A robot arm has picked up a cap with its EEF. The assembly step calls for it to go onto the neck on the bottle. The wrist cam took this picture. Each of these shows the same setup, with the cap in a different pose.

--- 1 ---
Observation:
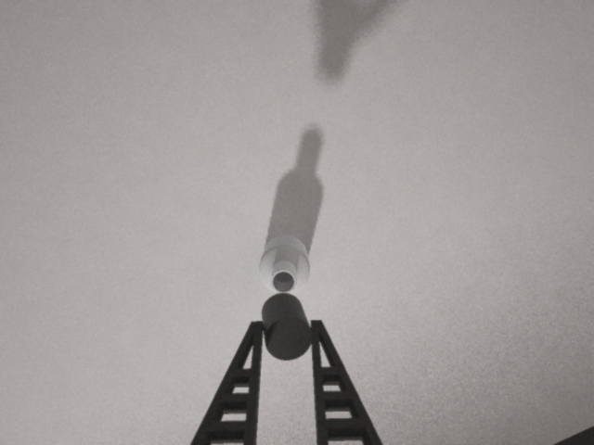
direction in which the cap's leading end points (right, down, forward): [-0.15, -0.22, 0.96]
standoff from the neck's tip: 0.0299 m

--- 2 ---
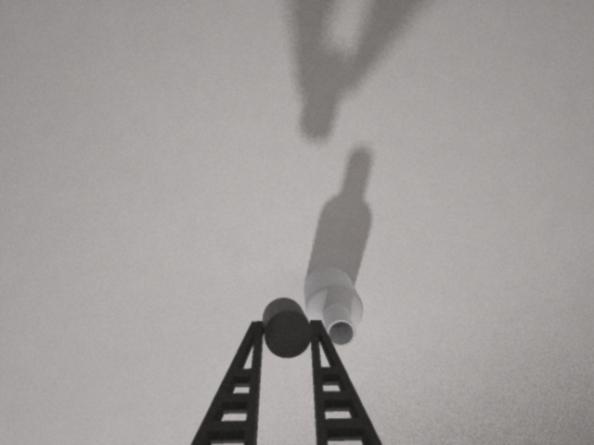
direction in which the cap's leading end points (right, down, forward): [-0.12, -0.01, 0.99]
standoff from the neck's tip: 0.0040 m
